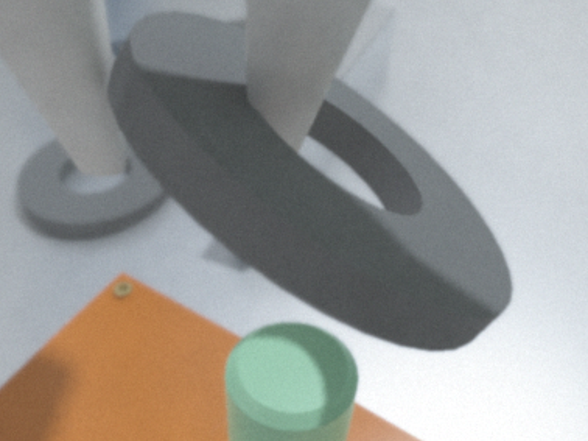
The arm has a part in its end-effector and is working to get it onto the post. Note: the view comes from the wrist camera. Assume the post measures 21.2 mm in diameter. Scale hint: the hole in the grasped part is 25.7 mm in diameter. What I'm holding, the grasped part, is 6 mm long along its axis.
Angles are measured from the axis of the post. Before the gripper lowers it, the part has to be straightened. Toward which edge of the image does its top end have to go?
Left
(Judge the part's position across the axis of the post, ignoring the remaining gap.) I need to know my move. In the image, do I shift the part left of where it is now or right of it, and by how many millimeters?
Left of it, 0.7 mm
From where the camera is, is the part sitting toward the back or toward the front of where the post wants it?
back
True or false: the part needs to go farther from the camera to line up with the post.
False
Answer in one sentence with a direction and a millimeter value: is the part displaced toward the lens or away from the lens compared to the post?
It is displaced 5.6 mm away from the lens.
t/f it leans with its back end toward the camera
false
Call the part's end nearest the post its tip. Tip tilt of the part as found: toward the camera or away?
As found, the tip is tilted 14° toward the camera.
